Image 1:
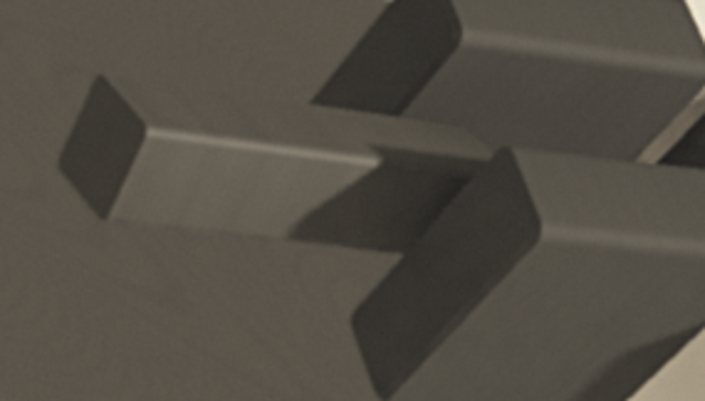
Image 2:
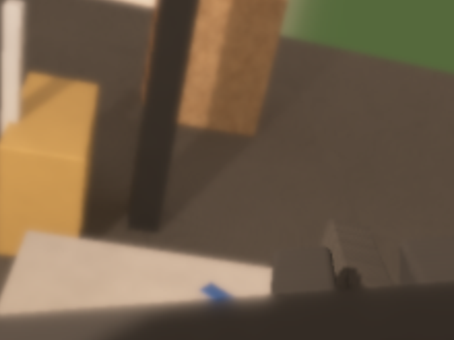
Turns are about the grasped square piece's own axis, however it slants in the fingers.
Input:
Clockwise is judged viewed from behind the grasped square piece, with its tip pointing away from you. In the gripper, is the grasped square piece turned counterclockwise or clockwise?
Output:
Clockwise
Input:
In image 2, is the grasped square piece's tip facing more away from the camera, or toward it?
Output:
Away
